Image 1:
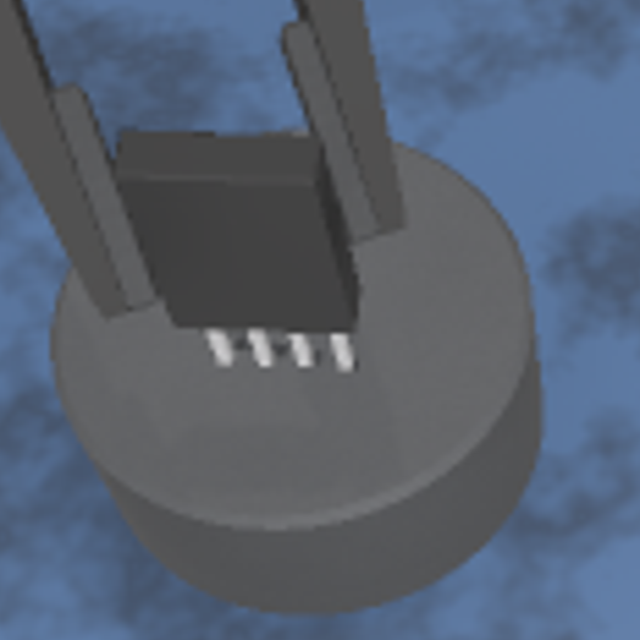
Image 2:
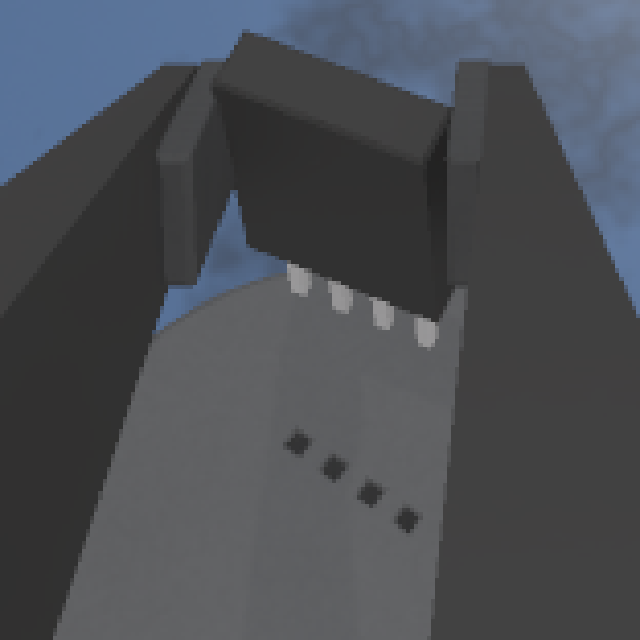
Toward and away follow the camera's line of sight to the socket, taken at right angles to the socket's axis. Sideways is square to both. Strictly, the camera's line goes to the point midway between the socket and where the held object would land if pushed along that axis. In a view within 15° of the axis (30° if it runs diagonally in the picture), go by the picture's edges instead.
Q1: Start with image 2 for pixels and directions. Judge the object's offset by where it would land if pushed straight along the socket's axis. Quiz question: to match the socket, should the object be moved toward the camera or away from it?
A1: Toward it

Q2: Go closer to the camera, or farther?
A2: Closer.

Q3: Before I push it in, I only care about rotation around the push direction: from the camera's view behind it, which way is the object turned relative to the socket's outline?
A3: Counterclockwise

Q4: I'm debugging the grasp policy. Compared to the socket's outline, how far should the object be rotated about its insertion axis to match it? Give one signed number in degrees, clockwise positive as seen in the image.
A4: 10.5°

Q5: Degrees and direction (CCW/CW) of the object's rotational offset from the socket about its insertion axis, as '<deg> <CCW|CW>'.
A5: 10.5 CCW

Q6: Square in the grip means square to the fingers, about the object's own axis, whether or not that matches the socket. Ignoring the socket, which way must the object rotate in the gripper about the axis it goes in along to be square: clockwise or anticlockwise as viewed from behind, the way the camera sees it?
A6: anticlockwise

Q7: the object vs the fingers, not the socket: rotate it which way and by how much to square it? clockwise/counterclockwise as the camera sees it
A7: counterclockwise, 23.3°

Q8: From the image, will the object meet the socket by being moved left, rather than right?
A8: Yes

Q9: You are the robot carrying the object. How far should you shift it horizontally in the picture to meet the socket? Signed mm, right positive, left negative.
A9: -2.9 mm

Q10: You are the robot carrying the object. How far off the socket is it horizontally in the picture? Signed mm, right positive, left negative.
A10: +2.9 mm
